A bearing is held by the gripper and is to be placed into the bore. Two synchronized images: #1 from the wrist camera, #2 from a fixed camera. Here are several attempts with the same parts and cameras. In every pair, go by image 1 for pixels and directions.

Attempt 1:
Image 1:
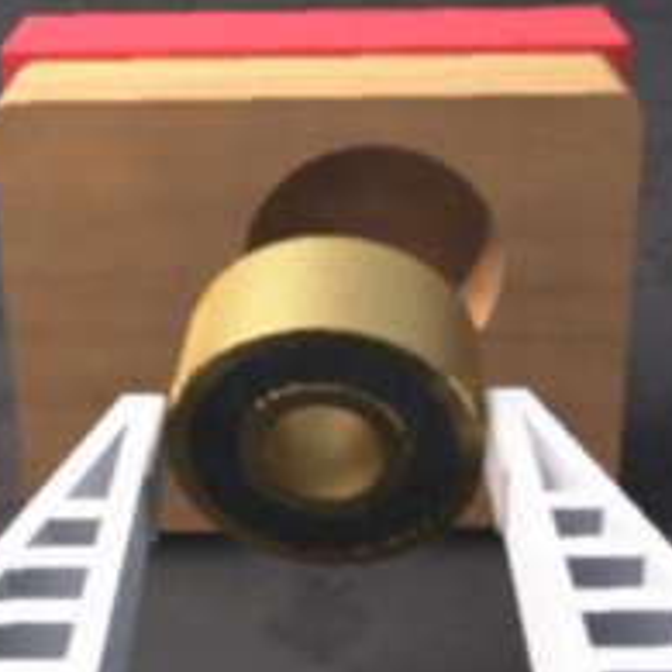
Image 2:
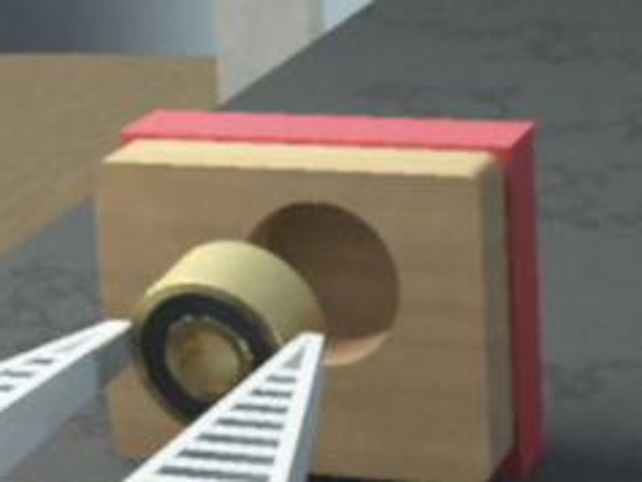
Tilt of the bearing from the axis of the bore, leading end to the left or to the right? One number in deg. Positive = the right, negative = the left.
6

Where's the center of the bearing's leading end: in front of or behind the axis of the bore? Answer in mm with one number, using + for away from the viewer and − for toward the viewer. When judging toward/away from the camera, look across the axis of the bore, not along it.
-0.6

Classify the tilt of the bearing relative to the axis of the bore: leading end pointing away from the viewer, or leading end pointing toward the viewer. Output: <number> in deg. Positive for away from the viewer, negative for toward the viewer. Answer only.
-10

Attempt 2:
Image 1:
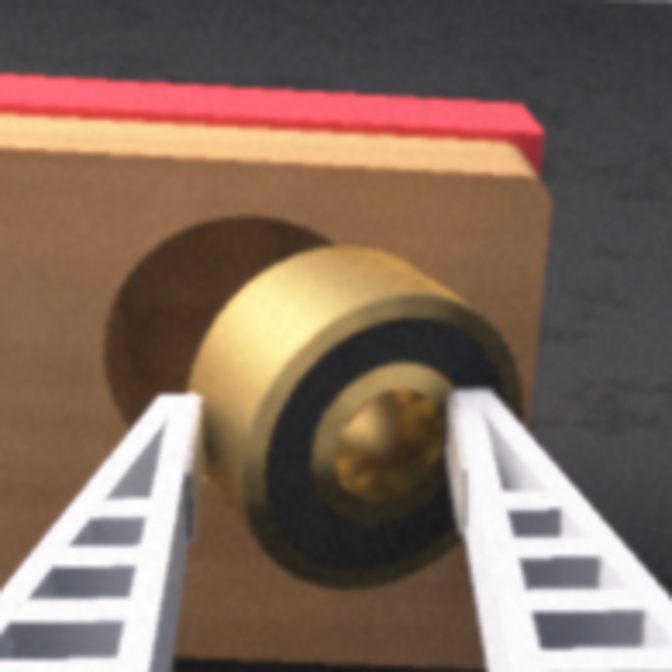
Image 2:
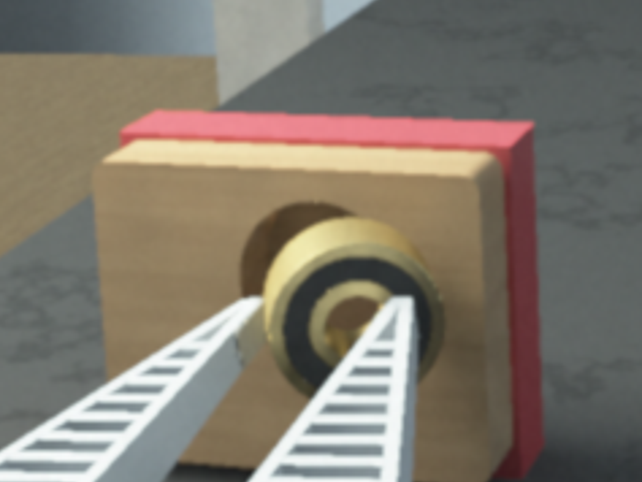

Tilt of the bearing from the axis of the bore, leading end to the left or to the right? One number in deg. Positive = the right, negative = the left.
-25

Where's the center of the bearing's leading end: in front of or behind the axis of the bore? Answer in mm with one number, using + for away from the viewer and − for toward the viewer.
0.8

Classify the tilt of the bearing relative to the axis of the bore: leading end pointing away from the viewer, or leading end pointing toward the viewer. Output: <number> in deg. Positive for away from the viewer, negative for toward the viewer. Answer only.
-2

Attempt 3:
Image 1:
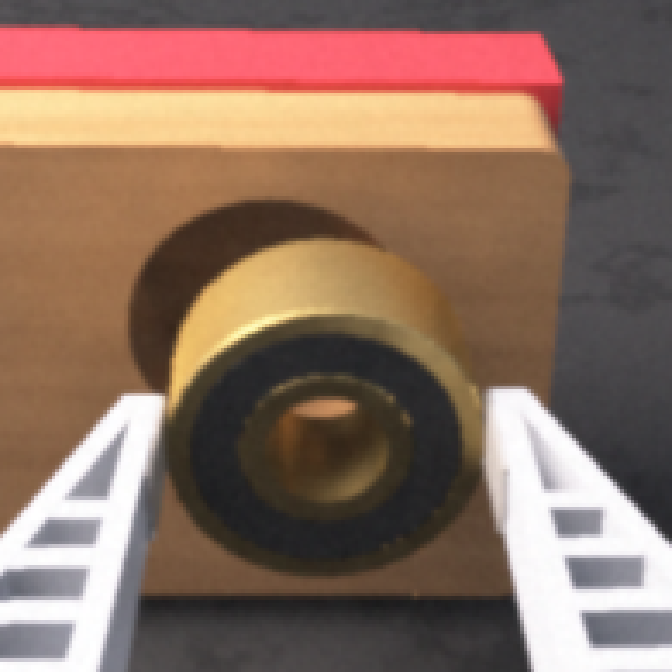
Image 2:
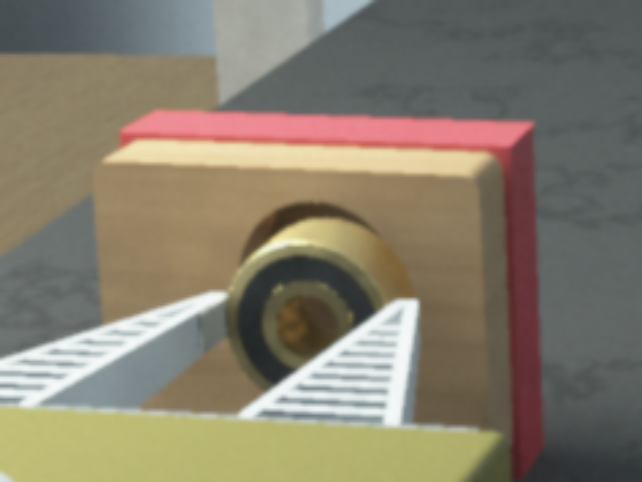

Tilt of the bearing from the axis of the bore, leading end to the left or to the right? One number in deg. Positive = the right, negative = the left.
-2

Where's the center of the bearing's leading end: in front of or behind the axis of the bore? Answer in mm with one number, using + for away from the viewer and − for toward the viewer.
0.5

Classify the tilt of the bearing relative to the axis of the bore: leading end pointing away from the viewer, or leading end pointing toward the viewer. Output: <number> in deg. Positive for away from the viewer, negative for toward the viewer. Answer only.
0

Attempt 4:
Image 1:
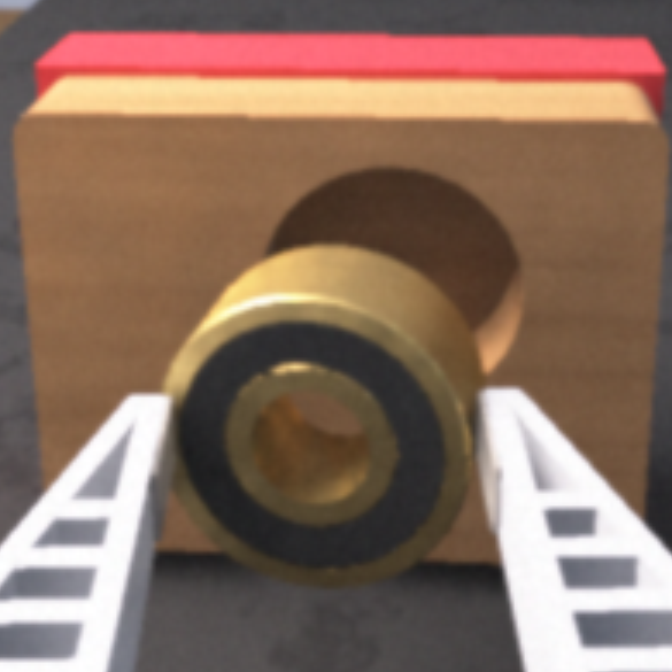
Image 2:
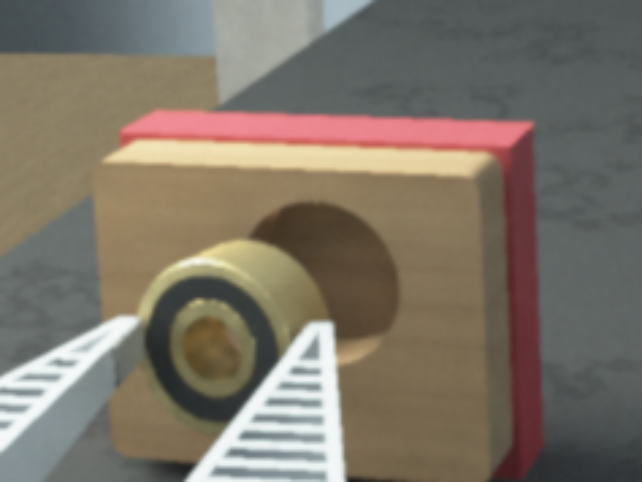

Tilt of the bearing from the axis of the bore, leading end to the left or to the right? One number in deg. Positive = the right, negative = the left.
8

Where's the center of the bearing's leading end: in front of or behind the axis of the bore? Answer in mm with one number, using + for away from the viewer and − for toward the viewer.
2.4

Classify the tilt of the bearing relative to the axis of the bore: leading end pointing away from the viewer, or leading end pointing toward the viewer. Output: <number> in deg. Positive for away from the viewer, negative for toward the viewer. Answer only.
2
